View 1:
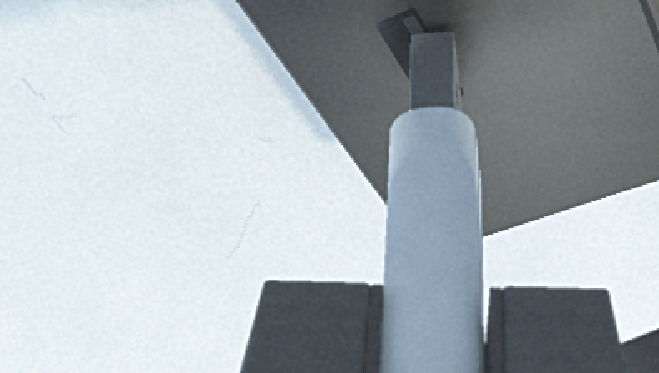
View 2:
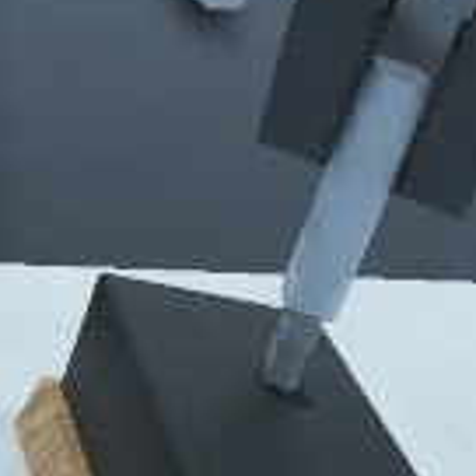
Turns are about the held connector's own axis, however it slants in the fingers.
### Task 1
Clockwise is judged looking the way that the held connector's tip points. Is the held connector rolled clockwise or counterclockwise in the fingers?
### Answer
counterclockwise

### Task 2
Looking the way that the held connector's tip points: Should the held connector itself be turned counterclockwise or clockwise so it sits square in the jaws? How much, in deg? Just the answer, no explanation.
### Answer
clockwise, 7°

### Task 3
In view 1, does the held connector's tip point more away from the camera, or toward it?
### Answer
away

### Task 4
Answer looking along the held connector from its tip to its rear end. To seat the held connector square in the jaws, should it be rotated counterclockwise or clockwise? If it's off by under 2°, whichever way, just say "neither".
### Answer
counterclockwise

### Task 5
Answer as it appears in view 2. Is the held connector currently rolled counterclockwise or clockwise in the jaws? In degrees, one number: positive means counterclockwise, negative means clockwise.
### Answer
+7
